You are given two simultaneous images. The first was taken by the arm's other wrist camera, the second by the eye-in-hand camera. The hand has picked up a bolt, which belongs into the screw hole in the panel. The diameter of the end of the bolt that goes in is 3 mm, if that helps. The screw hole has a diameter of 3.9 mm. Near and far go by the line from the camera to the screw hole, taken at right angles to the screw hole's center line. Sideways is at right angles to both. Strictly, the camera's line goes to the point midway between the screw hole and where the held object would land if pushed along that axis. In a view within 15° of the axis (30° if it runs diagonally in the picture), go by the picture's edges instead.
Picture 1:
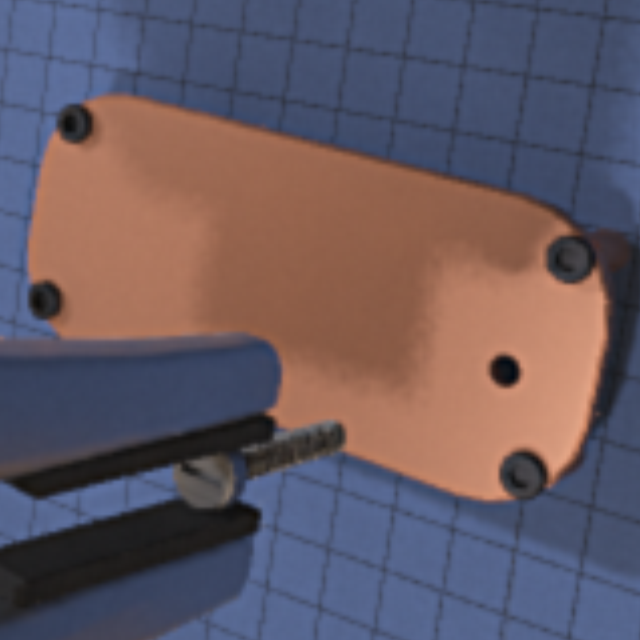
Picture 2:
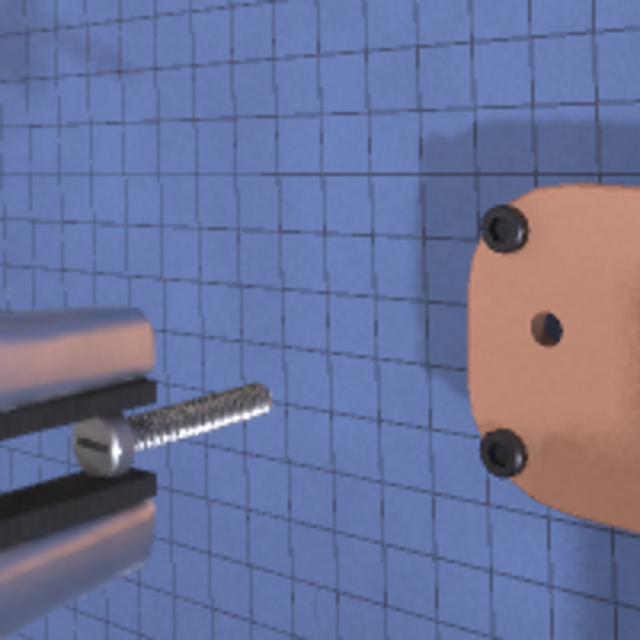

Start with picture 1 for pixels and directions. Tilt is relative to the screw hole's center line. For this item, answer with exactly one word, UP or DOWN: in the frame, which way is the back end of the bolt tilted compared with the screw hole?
UP
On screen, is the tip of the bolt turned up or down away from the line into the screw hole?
down
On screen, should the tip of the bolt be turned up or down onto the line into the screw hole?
up
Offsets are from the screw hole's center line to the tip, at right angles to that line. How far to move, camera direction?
2.0 mm away from the camera.
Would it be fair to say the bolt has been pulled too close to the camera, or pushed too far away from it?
pulled
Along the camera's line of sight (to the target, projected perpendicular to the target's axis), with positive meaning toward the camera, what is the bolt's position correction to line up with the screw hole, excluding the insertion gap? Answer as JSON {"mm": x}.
{"mm": -2.0}
